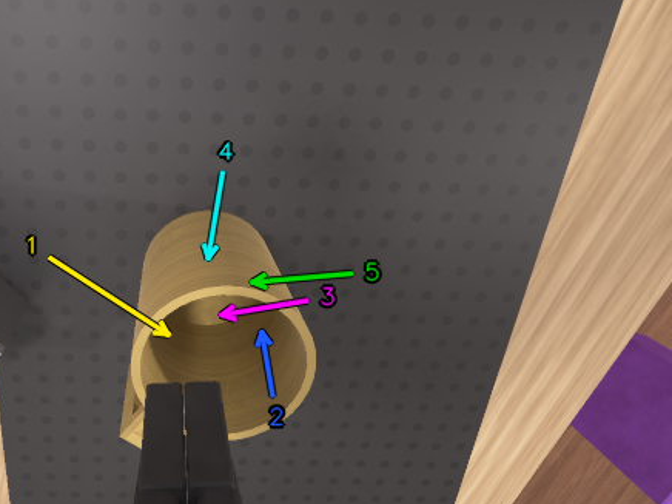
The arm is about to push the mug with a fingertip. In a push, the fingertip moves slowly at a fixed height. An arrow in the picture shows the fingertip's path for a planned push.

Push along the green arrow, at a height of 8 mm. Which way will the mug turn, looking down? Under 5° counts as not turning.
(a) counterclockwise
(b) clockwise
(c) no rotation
c

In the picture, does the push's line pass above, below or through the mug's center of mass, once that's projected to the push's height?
Through it

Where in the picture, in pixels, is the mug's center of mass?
[204, 314]

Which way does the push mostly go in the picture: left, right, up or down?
left

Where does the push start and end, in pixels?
From [351, 273] to [252, 282]
